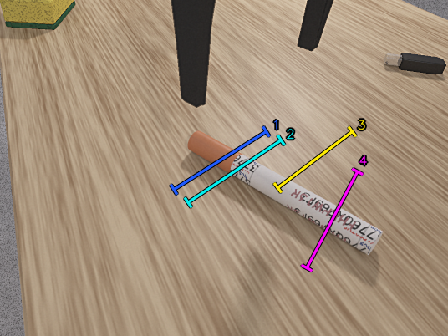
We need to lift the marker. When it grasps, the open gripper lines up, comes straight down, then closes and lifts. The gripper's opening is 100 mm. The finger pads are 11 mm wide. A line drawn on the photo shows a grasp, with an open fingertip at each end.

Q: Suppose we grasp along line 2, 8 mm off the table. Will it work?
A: Yes
